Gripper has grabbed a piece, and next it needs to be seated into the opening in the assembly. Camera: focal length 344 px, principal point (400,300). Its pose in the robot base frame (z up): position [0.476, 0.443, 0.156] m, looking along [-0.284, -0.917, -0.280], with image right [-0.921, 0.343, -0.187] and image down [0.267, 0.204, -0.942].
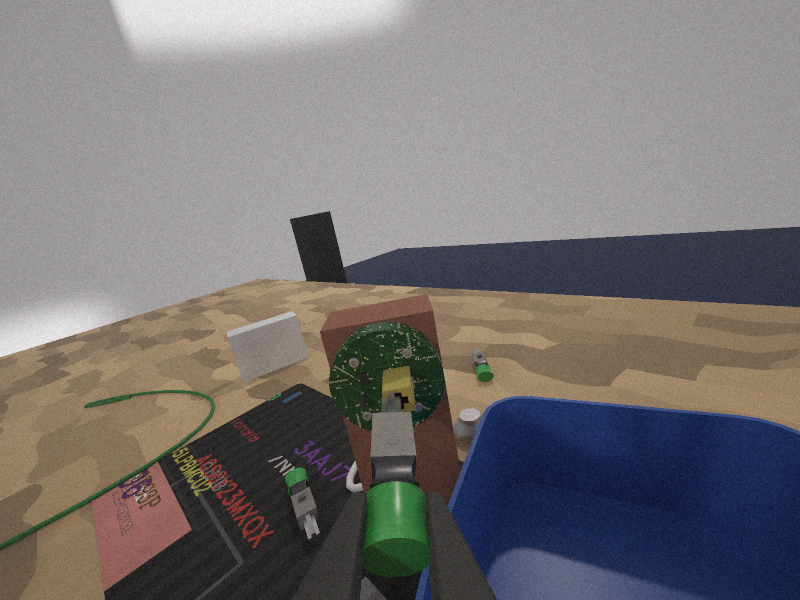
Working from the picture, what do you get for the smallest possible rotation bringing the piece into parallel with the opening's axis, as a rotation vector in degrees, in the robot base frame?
[1, 0, -2]

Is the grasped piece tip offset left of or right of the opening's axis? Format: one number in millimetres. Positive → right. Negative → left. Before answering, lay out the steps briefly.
Tip at (390,399), opening at (398,401)
Gap along the axis ≈ 0.5 mm
Pushed straight in, it lands at (390,398)
Its miss has a component of 8.0 px left
Scale that way ≈ 2.55 px/mm
Offset = 8.0 / 2.55 = 3.1 mm
Answer: -3.1

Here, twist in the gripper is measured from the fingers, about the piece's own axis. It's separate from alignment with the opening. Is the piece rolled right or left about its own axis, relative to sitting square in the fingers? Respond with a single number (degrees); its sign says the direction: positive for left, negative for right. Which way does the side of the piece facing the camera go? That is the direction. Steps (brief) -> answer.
Across its tip, its midline runs from (381,399) to (400,399)
Square in the fingers, that would run from (381,399) to (400,399)
So it's rolled about 0°
Answer: 0

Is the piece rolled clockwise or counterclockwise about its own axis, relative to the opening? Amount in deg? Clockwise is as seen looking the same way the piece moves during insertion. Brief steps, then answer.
Across its tip, its midline runs from (381,399) to (400,399)
Matched to the opening, that would run from (381,401) to (399,397)
So it's rolled about 11° clockwise
Answer: clockwise, 11°

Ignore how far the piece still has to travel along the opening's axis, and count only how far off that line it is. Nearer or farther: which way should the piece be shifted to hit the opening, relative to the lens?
Farther

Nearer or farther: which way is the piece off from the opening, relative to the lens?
Nearer

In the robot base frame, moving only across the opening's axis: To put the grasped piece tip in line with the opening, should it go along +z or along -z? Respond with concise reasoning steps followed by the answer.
Move right ≈ 3.1 mm, along [-0.92, 0.33, -0.19]
Move farther from the camera ≈ 1.1 mm, along [0.18, -0.06, -0.98]
z: 3.1 × -0.19 + 1.1 × -0.98 = -1.7 mm
Answer: -z

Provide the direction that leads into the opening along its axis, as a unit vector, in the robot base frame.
[-0.34, -0.94, 0.00]

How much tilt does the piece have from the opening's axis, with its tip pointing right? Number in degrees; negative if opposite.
-2

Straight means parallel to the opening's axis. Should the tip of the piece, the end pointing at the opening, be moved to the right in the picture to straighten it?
Yes

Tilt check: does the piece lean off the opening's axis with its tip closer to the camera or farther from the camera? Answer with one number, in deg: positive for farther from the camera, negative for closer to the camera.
-1

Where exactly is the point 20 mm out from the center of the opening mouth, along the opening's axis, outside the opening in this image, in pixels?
(399,434)

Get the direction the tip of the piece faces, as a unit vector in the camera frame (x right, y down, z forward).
[-0.05, -0.30, 0.95]
